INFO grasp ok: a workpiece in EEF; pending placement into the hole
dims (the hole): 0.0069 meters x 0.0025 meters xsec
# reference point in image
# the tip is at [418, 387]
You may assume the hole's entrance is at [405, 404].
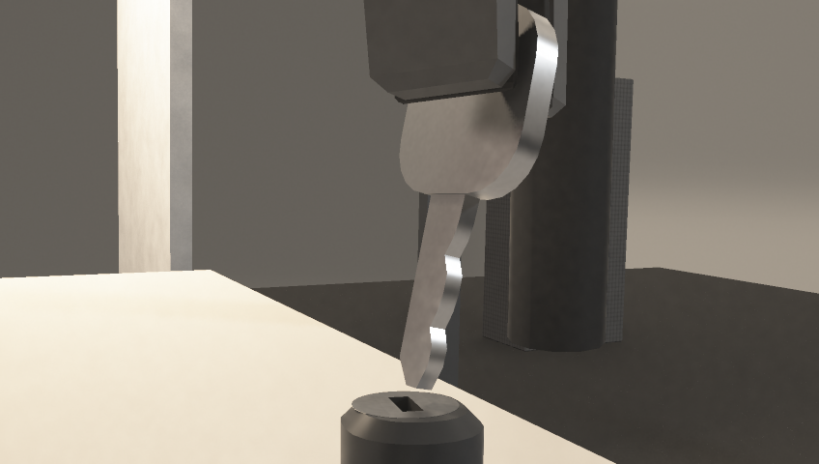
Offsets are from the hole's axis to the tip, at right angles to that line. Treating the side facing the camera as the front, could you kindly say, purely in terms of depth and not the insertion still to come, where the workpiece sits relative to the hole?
Behind it
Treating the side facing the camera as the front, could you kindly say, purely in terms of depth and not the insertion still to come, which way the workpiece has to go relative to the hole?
Toward the front
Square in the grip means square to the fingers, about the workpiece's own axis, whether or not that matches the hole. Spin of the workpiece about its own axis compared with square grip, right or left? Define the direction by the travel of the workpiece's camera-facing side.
left
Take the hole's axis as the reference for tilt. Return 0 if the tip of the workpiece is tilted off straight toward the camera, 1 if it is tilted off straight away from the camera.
0
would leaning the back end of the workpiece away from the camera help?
no
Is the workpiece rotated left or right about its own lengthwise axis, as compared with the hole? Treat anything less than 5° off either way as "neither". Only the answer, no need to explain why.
right
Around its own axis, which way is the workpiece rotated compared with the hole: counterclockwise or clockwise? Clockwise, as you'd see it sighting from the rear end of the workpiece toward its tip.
counterclockwise
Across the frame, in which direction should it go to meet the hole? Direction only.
left
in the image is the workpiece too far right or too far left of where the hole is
too far right
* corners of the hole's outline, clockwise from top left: [388, 397], [408, 396], [423, 411], [402, 412]
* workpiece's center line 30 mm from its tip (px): [465, 144]
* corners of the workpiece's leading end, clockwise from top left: [406, 385], [421, 387], [431, 390], [416, 388]
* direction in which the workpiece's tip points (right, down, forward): [-0.19, 0.98, -0.09]
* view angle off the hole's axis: 75.8°
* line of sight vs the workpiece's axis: 85.0°
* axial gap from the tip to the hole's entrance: 1.8 mm
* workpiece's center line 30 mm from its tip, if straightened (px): [421, 135]
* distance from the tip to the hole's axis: 1.9 mm
